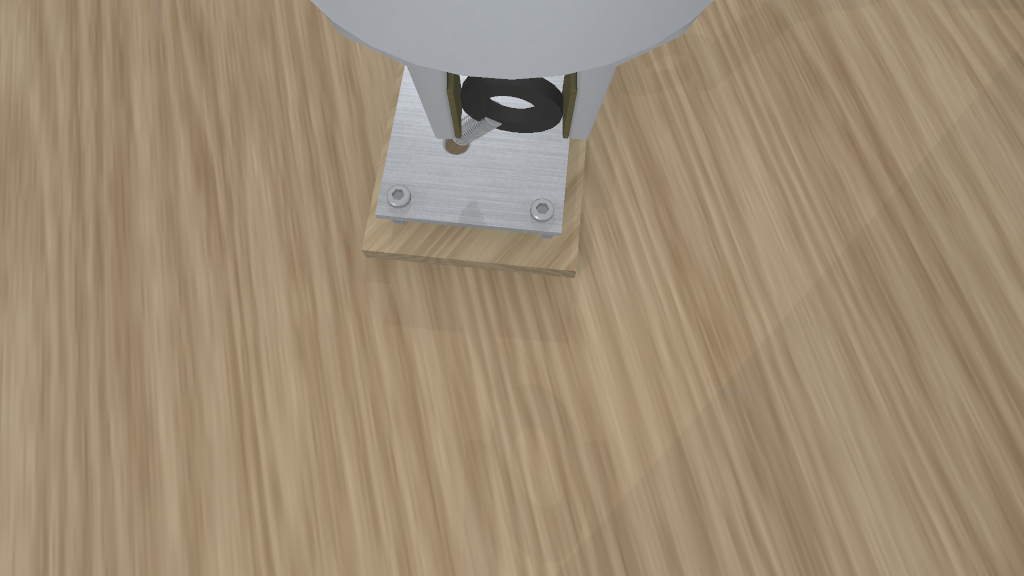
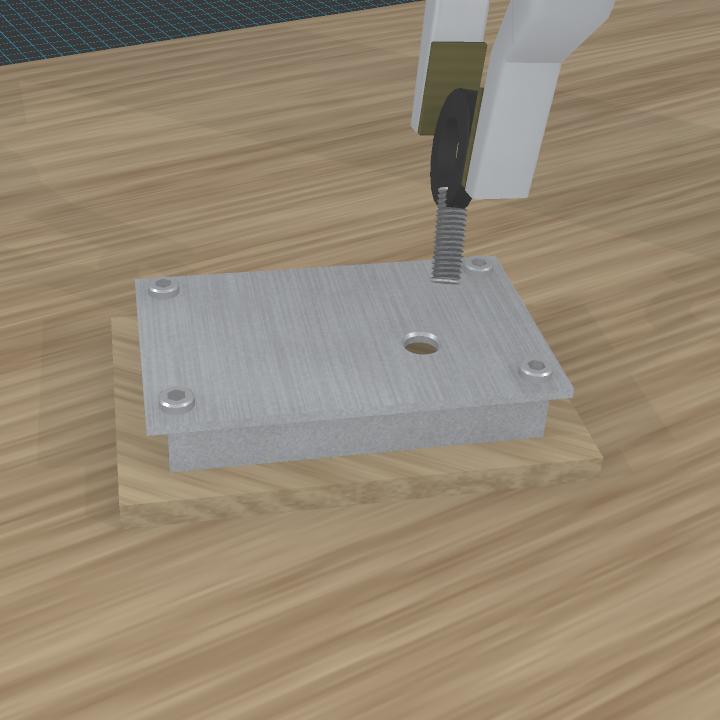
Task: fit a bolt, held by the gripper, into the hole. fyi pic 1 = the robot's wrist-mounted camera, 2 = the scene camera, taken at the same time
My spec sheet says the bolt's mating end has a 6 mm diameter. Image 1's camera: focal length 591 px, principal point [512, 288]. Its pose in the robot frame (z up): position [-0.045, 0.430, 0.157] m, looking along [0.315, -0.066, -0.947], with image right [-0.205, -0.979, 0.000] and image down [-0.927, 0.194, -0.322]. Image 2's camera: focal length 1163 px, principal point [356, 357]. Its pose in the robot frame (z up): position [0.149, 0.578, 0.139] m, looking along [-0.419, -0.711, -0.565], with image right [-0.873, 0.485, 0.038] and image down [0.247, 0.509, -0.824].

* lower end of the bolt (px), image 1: [460, 134]
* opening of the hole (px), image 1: [456, 142]
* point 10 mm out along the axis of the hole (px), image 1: [453, 121]
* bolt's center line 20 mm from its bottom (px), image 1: [501, 109]
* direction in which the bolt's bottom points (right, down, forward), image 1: [-0.52, 0.06, 0.85]
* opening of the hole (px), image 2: [421, 342]
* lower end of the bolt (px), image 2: [445, 282]
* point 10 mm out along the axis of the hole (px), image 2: [425, 297]
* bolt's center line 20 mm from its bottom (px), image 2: [455, 175]
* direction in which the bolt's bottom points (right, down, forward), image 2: [-0.09, 1.00, 0.00]
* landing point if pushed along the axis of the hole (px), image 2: [440, 333]
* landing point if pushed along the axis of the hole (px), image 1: [464, 157]

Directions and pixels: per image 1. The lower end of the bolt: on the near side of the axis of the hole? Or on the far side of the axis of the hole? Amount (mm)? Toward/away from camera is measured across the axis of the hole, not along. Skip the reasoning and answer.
5 mm to the near side

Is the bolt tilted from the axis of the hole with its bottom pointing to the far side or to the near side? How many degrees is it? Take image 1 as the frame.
20.0 degrees to the far side

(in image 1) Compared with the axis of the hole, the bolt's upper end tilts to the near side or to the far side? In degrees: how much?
20.0 degrees to the near side

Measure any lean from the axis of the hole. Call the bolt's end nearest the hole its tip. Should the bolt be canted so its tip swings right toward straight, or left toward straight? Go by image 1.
Right

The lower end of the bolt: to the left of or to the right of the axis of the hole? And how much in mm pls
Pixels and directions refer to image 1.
1 mm right
